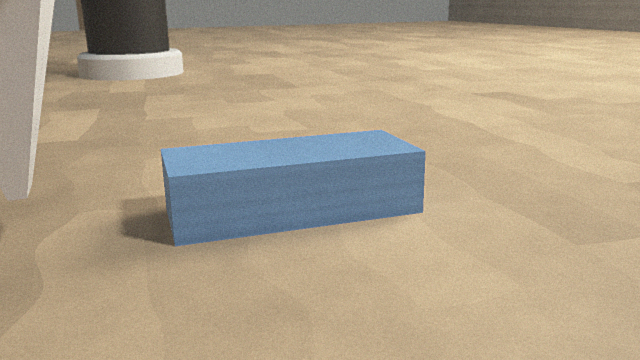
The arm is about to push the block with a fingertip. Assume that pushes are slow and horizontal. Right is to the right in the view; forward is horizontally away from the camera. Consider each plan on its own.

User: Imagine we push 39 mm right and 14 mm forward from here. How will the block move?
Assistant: It slides along with almost no turn.

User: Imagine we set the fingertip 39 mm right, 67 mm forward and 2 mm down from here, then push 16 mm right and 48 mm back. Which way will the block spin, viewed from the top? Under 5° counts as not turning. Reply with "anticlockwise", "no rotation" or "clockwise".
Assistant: anticlockwise

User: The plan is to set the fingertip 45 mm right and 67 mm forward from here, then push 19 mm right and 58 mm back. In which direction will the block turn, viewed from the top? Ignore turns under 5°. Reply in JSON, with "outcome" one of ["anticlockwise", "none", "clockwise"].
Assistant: {"outcome": "anticlockwise"}

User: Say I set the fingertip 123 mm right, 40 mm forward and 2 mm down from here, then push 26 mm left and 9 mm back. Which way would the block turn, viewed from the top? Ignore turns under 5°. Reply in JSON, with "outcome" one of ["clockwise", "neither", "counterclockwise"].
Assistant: {"outcome": "neither"}

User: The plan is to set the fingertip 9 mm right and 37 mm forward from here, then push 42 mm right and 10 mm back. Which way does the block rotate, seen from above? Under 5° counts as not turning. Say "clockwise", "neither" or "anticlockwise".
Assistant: anticlockwise

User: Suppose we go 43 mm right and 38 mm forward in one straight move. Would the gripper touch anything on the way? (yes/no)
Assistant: yes

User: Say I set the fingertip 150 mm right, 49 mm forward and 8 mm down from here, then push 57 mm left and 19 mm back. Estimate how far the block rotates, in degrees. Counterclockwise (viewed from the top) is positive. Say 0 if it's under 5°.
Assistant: 0

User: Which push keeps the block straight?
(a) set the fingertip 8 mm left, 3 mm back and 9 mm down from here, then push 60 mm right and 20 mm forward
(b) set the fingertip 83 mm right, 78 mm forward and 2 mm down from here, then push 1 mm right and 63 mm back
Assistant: (a)

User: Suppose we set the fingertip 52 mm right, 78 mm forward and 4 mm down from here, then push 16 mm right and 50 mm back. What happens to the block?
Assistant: It slides along with almost no turn.

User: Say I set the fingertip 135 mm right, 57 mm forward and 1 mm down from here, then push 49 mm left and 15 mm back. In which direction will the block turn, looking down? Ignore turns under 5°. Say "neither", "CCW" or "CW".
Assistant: CCW
